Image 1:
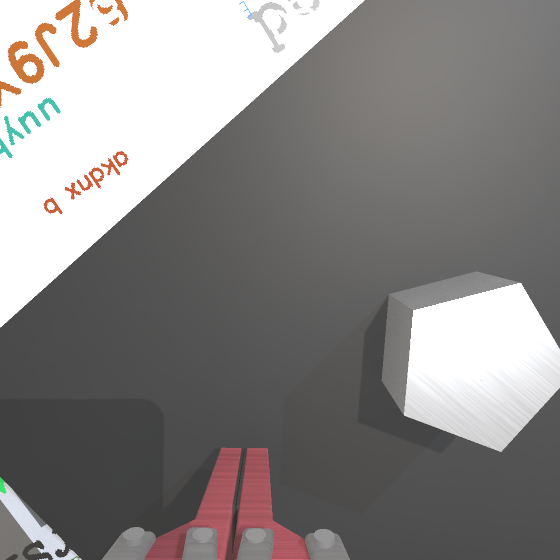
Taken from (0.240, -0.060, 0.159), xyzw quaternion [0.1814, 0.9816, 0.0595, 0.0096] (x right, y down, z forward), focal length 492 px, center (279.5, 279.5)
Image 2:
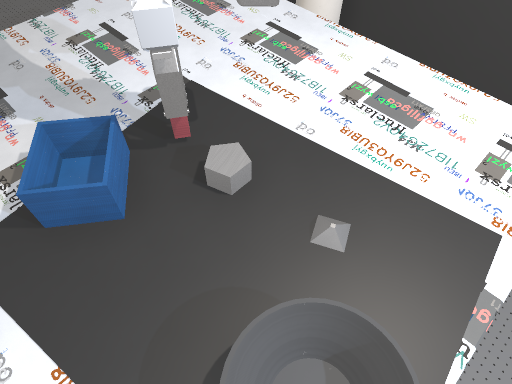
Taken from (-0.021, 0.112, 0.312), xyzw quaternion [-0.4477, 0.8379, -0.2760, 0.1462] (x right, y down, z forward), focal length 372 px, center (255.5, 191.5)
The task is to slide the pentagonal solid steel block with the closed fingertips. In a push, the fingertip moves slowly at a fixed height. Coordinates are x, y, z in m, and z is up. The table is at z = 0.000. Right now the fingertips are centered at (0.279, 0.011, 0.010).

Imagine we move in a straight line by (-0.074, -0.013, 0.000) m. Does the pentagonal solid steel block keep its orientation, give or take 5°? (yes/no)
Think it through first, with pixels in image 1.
The push goes from (244, 474) to (450, 355).
In image 1, it goes mostly right.
The center of mass is at (462, 353). Projected to the push's height, it's at (457, 349).
The push's line passes through the center of mass.
Pushing right, through the center of mass, slides it with almost no turn.
Answer: yes

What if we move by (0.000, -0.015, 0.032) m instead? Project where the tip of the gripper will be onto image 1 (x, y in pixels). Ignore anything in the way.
(213, 487)

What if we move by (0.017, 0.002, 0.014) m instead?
(188, 523)
